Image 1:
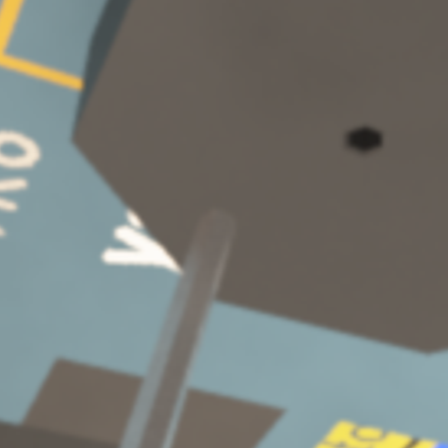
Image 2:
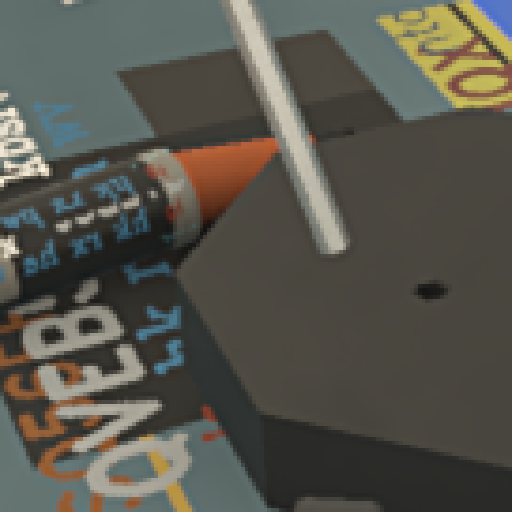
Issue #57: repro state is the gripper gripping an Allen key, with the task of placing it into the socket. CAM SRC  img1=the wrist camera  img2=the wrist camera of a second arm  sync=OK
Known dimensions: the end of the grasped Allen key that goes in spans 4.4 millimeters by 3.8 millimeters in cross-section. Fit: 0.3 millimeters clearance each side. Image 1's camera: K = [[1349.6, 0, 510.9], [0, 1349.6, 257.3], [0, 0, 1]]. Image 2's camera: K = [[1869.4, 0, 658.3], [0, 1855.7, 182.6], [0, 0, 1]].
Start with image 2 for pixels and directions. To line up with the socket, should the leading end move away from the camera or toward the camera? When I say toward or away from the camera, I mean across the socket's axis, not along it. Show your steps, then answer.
Image 2: leading end at (336, 248), socket at (430, 288)
Image 1: leading end at (217, 223), socket at (365, 142)
Let g be the gap along the axis, d the offset away from image 2's camera, and s the offset to the right in image 2
s ≈ -13.5 mm
In image 2 it looks 5.9 mm out along the axis: 0.8 g + 0.6 d + 0.02 s = 5.9
In image 1 it looks 10.0 mm out along the axis: 0.75 g - 0.46 d + 0.47 s = 10.0
Solving: g = 15.5 mm, d = -10.3 mm
Answer: away

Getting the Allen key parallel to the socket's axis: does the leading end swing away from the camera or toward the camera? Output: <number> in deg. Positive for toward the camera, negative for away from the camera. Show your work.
If it were straight, the Allen key would be seen about 55° from end-on
It's seen about 69° from end-on
Its back end leans 69 - 55 = 14° away from the camera, so its leading end points toward the camera
Answer: -14

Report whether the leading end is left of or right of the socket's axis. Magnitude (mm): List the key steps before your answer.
Leading end at (336, 248), socket at (430, 288)
Gap along the axis ≈ 15.4 mm
Pushed straight in, it lands at (340, 334)
Its miss has a component of 91.9 px left
Scale that way ≈ 6.81 px/mm
Offset = 91.9 / 6.81 = 13.5 mm
Answer: left, 13.5 mm

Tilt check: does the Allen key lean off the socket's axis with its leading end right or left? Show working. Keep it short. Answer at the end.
Leading end at (336, 248)
30 mm back along its center line: (260, 56)
If it were straight, that would be at (328, 65)
The difference has a component of 69.8 px left
At about 7.61 px/mm, that's 69.8 / 7.61 = 9.2 mm
Its back end leans asin(9.2 / 30) = 18° that way, so its leading end points right
Answer: right
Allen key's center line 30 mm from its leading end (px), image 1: (168, 376)
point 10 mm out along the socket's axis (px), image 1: (363, 203)
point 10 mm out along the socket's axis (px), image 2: (430, 235)
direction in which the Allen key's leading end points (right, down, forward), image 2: [0.28, 0.88, 0.37]
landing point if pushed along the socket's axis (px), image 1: (228, 124)
